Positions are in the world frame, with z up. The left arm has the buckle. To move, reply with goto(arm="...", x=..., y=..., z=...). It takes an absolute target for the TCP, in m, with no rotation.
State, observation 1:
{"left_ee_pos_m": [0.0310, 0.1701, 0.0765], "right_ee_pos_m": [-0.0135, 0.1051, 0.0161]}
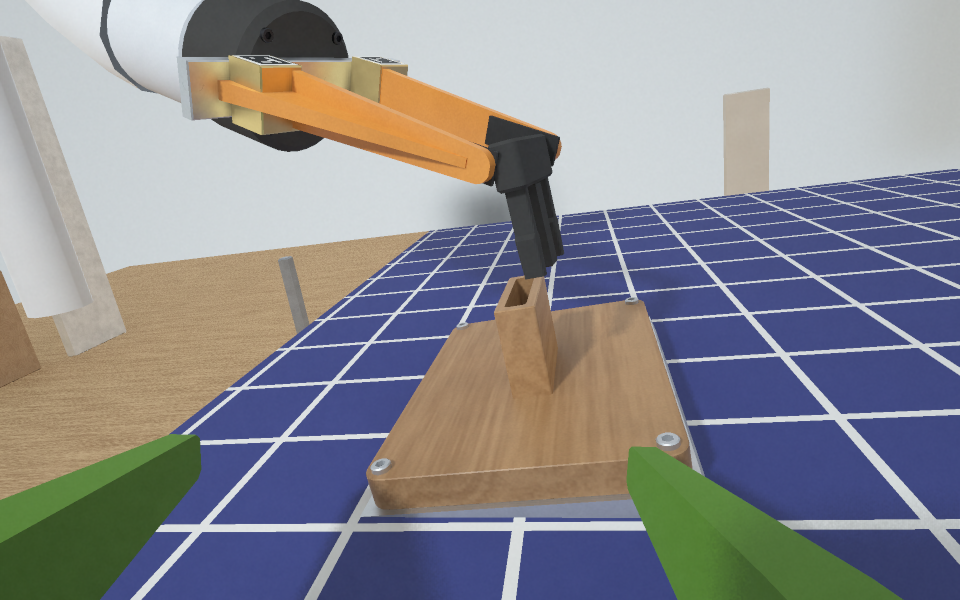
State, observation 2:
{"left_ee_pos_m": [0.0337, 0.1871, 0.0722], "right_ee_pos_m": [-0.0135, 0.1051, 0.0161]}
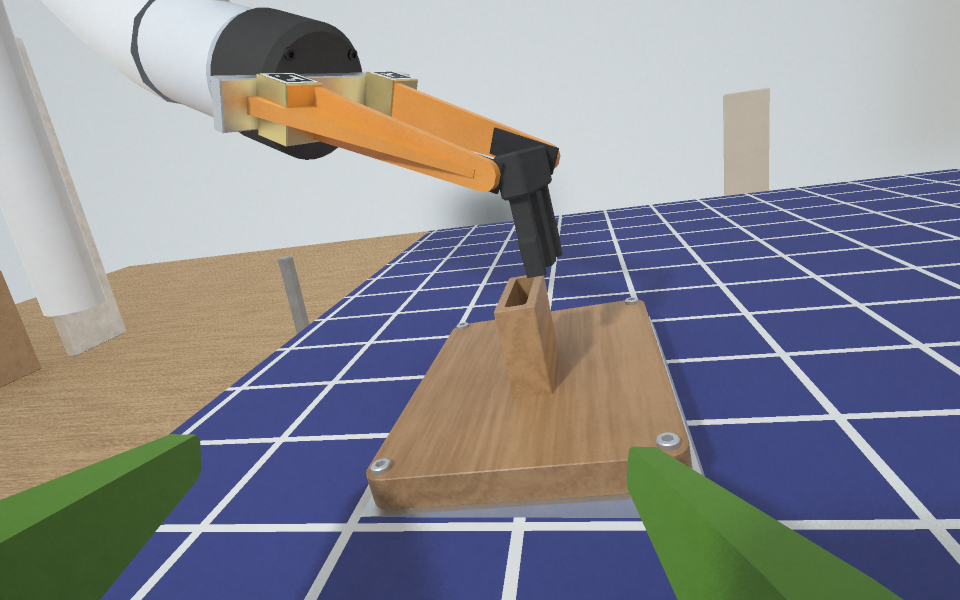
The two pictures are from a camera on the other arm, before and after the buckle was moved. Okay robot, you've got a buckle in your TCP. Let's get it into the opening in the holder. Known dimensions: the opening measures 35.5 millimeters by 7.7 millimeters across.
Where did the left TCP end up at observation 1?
[0.0310, 0.1701, 0.0765]
